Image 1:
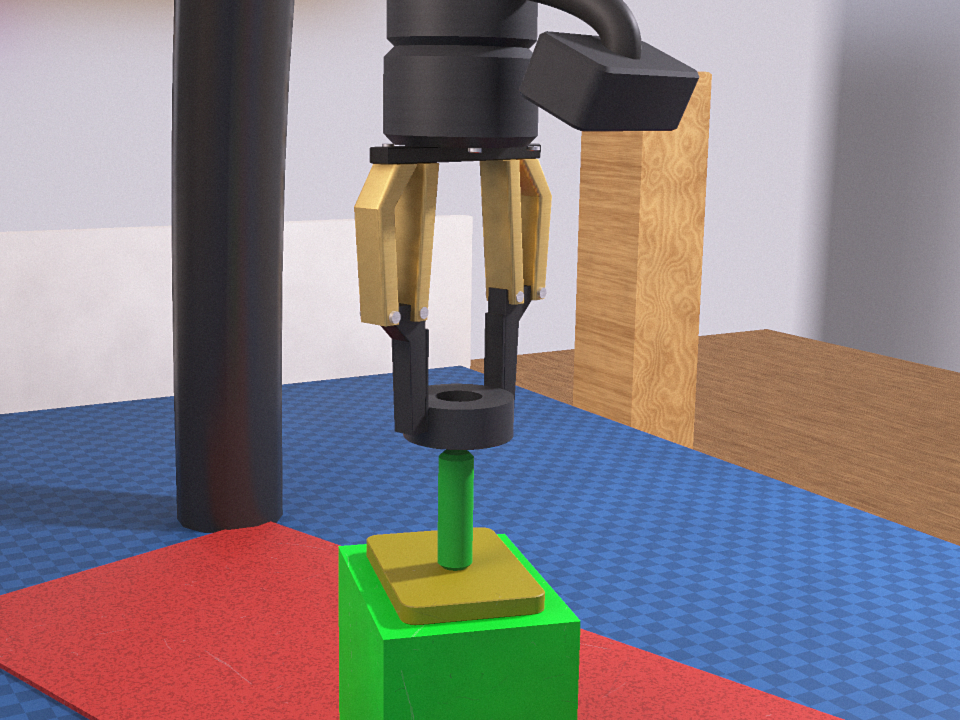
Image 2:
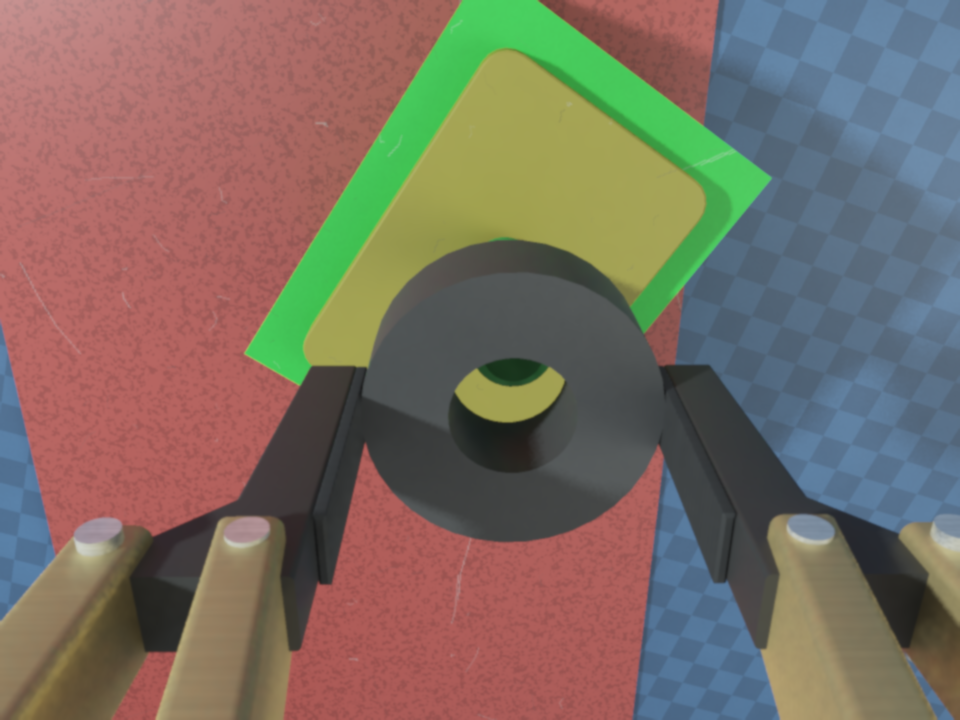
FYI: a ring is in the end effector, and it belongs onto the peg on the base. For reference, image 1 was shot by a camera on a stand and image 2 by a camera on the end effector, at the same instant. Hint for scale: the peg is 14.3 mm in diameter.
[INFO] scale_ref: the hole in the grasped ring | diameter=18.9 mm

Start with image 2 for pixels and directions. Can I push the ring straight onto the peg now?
Yes. It's lined up and straight, so slide it straight on.

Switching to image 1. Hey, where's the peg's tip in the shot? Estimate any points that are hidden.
[456, 451]

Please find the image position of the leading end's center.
[458, 435]

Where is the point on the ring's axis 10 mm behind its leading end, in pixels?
[458, 411]

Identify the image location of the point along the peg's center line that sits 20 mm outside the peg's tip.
[456, 403]

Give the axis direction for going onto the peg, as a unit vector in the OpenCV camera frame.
[-0.02, 0.98, 0.20]

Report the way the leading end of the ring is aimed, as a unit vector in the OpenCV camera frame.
[-0.01, 0.98, 0.21]

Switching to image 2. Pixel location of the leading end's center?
[508, 370]

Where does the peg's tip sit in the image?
[513, 354]

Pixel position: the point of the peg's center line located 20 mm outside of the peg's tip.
[519, 408]

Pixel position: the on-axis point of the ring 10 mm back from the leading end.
[511, 398]

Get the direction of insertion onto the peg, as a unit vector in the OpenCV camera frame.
[-0.01, -0.41, 0.91]

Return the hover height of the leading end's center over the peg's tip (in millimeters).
6.6

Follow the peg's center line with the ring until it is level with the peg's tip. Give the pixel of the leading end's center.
[506, 354]

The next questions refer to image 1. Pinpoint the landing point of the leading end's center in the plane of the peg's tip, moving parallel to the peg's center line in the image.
[458, 451]

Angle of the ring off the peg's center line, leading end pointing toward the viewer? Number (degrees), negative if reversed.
0
